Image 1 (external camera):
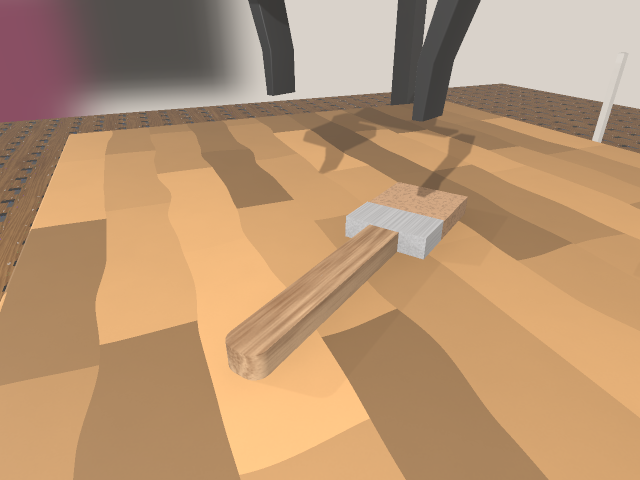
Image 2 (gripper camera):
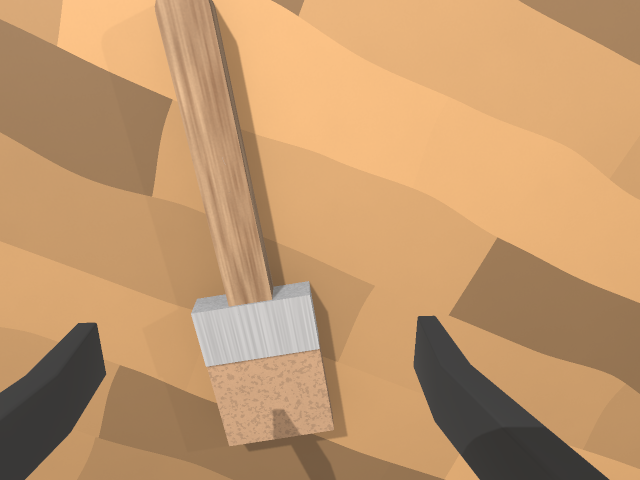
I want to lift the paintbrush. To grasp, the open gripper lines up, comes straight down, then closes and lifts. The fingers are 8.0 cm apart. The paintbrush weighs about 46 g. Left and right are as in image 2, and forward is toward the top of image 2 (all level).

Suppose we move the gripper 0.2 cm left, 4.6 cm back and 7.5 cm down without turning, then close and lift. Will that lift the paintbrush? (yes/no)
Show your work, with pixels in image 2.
Open fingertips: [179, 343] and [363, 339]
Their height above the table: 0.6 cm
Way in: clear.
The fingers overlap it by 0.7 cm from their tips.
Width at the pads: 5.2 cm
Once gripped, the pads press on it about 10° from head-on.
Weight: about 46 g
Center of mass: [250, 292], 2.6 cm horizontally from the middle of where it's gripped
The pads can hold that.
Answer: yes

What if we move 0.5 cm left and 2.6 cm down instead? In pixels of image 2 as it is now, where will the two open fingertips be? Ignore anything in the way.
[116, 301] and [379, 296]
